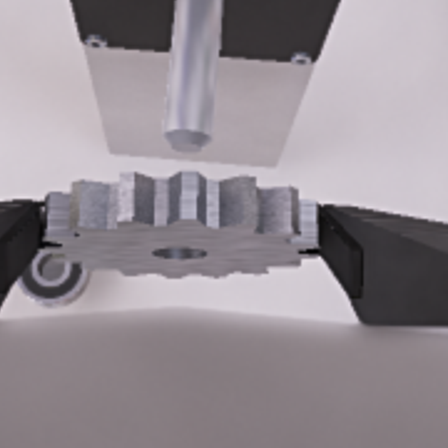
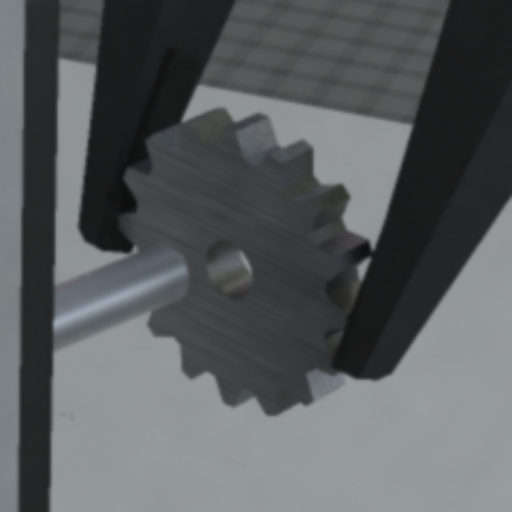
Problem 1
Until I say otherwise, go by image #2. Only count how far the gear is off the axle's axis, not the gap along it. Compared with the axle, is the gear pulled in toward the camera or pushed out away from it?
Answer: Pushed out
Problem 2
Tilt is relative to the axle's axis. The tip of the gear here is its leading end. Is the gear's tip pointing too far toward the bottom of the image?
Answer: Yes
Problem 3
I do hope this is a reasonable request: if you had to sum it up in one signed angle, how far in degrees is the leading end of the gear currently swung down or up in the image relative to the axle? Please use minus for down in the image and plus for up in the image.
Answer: -2°
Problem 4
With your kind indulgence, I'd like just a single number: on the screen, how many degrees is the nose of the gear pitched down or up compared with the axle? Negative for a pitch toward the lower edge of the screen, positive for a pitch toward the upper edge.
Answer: -2°
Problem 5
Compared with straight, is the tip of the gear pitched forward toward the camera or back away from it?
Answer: The tip is pitched forward toward the camera.
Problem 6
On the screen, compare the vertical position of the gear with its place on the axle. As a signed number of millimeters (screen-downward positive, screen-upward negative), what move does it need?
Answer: -3.8 mm
